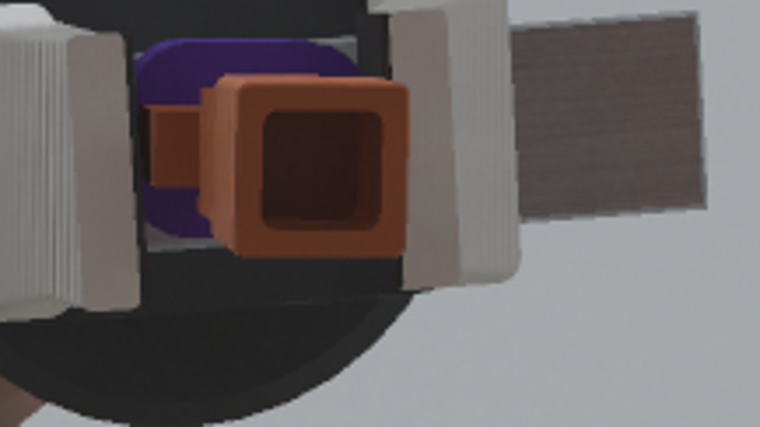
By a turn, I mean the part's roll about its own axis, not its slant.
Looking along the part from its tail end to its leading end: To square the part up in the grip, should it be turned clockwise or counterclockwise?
clockwise
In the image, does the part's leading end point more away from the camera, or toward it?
toward
